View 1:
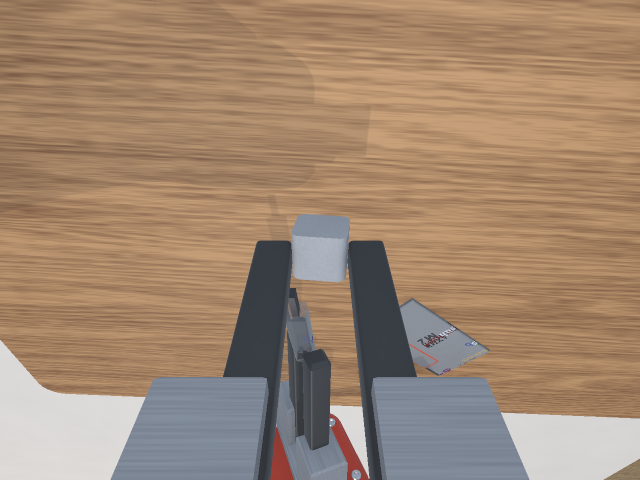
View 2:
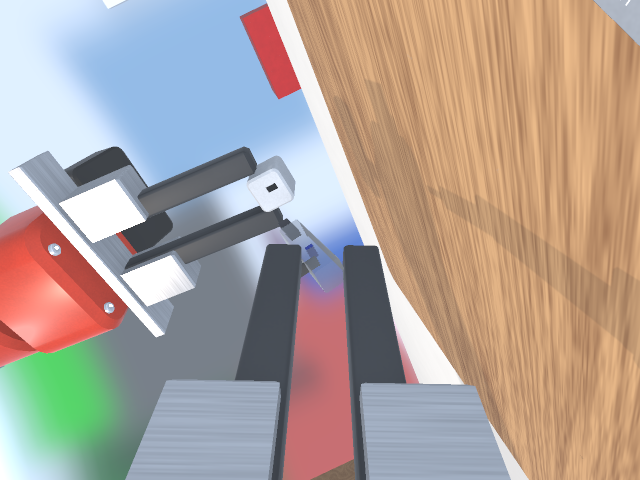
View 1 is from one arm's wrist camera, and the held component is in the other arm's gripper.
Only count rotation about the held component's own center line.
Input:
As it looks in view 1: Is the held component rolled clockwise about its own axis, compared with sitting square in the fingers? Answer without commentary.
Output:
Yes
